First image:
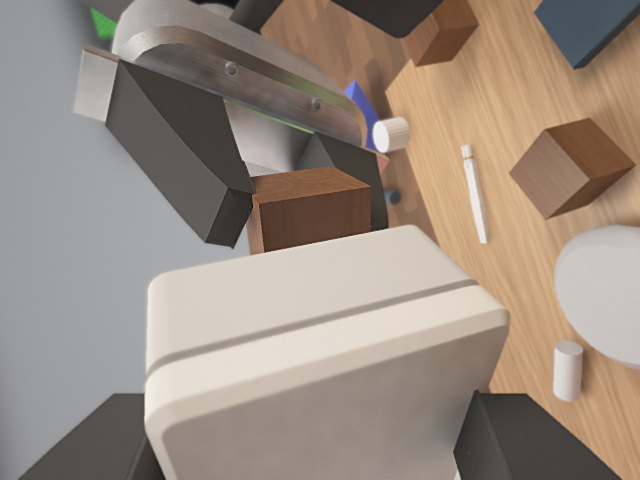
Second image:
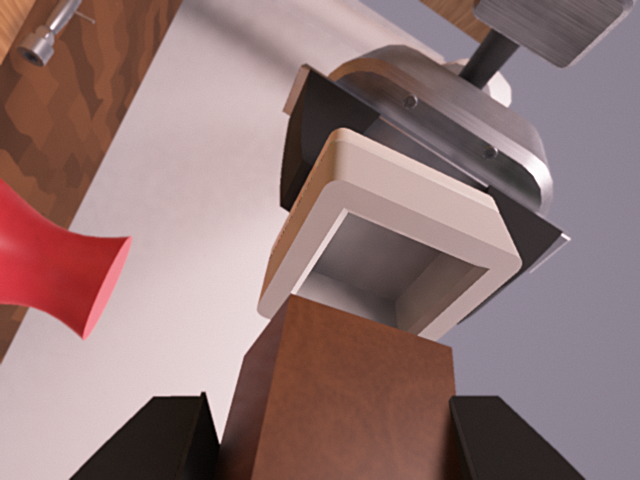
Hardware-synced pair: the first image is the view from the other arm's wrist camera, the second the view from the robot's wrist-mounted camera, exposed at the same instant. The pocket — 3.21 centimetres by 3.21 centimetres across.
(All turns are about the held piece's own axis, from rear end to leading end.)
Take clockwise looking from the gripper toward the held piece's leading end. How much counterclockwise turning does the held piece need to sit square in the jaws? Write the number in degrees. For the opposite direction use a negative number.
+24
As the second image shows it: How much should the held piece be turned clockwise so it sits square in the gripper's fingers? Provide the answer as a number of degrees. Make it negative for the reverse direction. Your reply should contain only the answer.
-24
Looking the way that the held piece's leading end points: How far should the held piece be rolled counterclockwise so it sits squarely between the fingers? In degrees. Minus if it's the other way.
+24
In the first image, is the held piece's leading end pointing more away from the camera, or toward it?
toward
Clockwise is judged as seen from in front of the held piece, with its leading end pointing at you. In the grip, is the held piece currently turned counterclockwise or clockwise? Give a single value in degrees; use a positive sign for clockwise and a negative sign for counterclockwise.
-24
